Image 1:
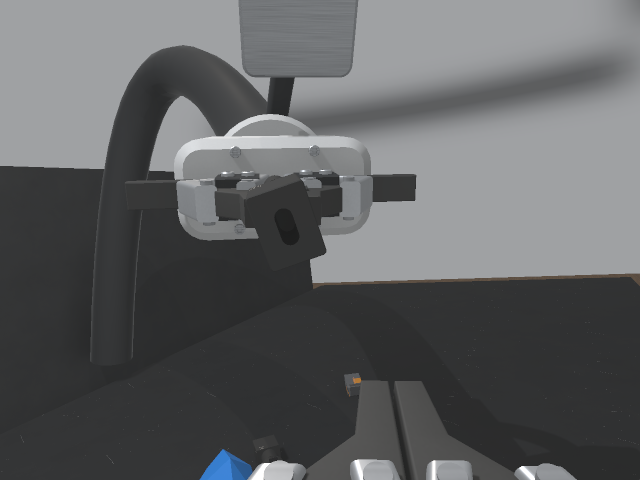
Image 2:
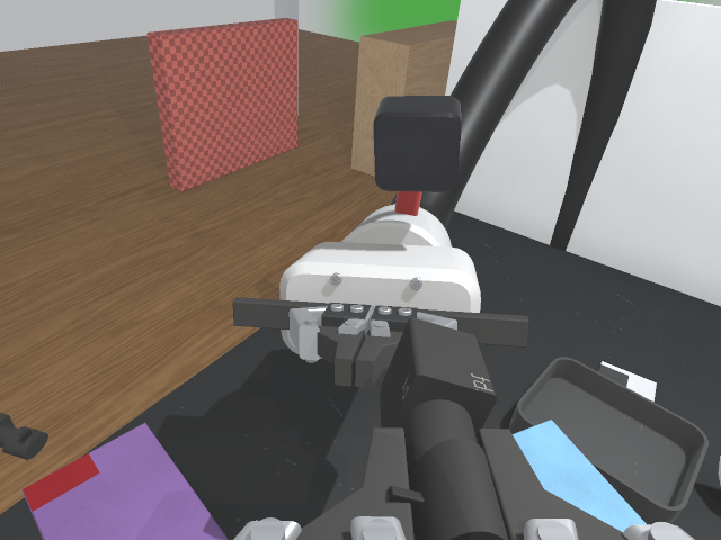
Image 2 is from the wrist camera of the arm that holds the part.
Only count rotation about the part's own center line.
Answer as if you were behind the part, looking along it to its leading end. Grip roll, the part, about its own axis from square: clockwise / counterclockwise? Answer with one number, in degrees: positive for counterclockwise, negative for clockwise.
-18
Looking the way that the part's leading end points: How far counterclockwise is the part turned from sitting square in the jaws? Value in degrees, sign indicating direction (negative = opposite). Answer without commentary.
-18
